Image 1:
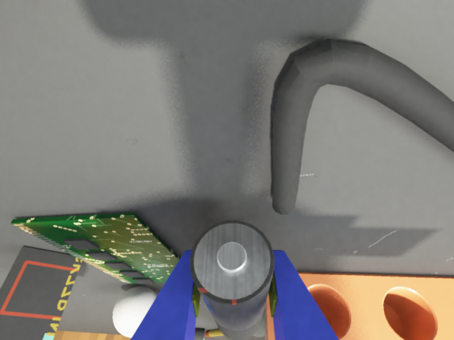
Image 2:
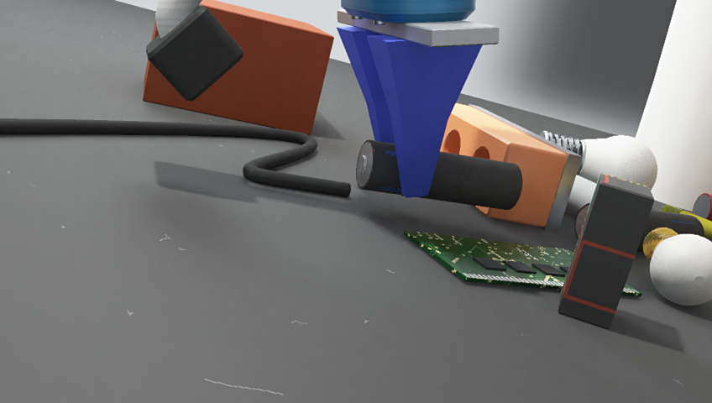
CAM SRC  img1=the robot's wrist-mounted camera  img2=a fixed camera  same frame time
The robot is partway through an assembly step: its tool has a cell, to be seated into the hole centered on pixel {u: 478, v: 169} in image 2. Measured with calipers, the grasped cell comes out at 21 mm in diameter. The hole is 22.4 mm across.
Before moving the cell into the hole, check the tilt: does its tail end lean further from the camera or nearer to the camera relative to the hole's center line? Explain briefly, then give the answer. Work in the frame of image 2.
Leading end at [510, 186]
50 mm back along its center line: [408, 171]
If it were straight, that would be at [407, 166]
The difference has a component of 1.2 px nearer to the camera
At about 0.84 px/mm, that's 1.2 / 0.84 = 1.4 mm
Its tail end leans asin(1.4 / 50) = 2° that way, so its leading end points further from the camera
Final answer: Nearer
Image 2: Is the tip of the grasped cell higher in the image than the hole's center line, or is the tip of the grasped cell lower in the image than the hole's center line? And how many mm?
4.8 mm lower
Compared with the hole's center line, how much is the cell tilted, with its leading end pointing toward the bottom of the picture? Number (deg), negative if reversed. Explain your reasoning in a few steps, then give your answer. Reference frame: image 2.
Leading end at [510, 186]
50 mm back along its center line: [408, 171]
If it were straight, that would be at [407, 166]
The difference has a component of 4.4 px toward the bottom of the picture
At about 2.35 px/mm, that's 4.4 / 2.35 = 1.9 mm
Its tail end leans asin(1.9 / 50) = 2° that way, so its leading end points toward the top of the picture
Final answer: -2
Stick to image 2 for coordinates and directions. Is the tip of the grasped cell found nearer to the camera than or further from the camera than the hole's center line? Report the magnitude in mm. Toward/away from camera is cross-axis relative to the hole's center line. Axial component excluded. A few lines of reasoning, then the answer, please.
Image 2: leading end at [510, 186], hole at [478, 169]
Image 1: leading end at [238, 313], hole at [324, 311]
Let g be the gap along the axis, d the offset away from image 2's camera, and s the offset downward in image 2
s ≈ 4.8 mm
In image 2 it looks -15.5 mm out along the axis: 0.9 g + 0.43 d = -15.5
In image 1 it looks -33.8 mm out along the axis: 0.32 g + 0.9 d + 0.29 s = -33.8
Solving: g = 1.8 mm, d = -39.7 mm
Final answer: 39.7 mm nearer
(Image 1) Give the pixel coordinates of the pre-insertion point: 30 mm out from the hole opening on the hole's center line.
[346, 297]
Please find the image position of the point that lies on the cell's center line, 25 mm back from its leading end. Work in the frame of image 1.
[237, 300]
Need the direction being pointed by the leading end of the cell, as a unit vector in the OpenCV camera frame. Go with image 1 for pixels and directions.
[0.03, 0.62, 0.78]
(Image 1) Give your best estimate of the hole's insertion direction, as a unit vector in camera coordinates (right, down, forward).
[0.00, 0.60, 0.80]
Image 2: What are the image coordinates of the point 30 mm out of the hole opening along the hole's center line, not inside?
[422, 158]
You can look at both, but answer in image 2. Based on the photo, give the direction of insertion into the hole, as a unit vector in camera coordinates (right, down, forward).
[0.94, 0.17, 0.31]
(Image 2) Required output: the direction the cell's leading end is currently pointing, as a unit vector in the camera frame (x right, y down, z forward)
[0.93, 0.13, 0.33]
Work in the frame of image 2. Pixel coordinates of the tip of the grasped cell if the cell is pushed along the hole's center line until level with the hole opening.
[514, 187]
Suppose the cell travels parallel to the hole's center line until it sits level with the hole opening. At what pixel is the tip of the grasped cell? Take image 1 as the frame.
[238, 314]
